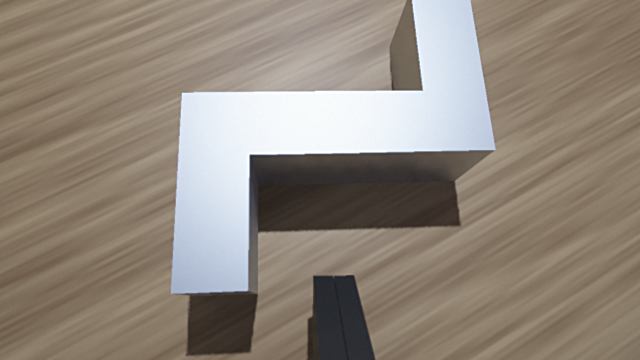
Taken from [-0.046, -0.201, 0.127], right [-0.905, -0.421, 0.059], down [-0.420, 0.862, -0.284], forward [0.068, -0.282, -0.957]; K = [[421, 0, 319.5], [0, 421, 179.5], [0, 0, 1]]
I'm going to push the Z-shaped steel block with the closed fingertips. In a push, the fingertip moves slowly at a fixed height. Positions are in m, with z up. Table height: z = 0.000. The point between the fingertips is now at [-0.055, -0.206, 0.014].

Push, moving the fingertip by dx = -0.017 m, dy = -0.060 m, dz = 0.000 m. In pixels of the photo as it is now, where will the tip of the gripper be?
[465, 136]

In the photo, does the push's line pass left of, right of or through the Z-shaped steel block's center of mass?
Right of it

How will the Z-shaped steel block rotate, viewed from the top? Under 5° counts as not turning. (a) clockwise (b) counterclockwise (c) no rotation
b

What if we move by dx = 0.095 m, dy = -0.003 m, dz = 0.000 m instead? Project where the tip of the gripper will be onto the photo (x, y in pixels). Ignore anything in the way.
[26, 140]

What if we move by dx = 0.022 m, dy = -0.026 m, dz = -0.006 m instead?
[299, 188]
